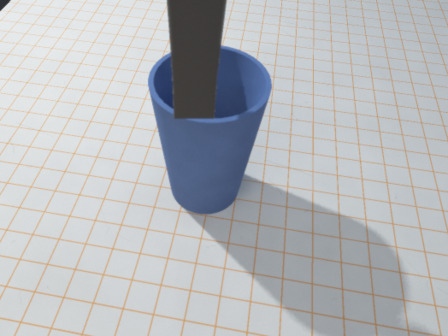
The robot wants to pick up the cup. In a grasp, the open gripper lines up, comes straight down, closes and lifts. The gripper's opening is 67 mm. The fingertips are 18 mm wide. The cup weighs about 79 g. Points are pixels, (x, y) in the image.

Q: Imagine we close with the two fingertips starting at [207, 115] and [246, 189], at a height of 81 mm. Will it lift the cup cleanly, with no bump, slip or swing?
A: Yes
